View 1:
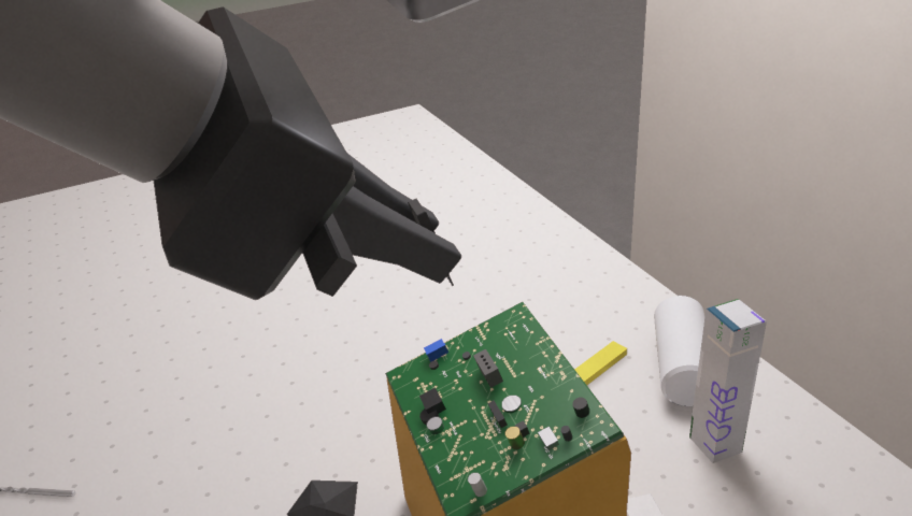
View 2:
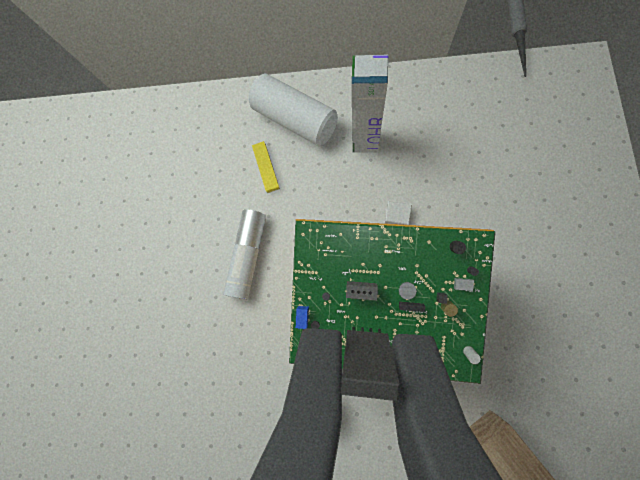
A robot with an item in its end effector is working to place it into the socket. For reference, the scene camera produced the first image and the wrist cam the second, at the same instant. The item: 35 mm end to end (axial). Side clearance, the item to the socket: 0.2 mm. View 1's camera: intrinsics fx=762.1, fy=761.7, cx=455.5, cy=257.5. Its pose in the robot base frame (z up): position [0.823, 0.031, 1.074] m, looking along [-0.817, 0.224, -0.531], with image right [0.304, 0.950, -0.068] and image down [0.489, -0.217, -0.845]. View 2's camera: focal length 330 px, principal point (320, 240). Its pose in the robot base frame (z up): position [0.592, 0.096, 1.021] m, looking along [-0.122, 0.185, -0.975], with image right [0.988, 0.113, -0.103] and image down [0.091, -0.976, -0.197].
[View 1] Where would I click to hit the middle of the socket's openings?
(485, 361)
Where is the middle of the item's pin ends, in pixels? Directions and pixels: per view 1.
(449, 280)
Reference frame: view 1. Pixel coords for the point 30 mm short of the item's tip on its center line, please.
(421, 216)
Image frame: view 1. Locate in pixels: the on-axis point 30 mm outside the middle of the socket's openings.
(461, 309)
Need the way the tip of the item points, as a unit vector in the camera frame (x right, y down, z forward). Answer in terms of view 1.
[0.32, 0.75, 0.58]
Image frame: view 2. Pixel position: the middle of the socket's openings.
(361, 292)
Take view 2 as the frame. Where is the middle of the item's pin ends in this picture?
(366, 329)
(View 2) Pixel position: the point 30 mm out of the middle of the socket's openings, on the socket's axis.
(362, 312)
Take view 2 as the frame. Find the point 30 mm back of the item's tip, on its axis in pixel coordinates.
(369, 378)
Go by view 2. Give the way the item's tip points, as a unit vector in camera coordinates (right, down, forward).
[0.12, -0.08, 0.99]
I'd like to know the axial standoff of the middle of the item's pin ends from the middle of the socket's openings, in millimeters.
46 mm
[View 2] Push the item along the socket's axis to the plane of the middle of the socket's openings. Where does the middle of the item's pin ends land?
(364, 292)
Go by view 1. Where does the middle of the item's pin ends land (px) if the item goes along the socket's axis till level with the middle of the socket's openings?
(486, 363)
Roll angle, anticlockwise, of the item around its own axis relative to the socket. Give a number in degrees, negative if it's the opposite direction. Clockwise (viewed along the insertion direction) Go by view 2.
0
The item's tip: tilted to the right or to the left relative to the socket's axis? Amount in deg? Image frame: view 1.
0 degrees
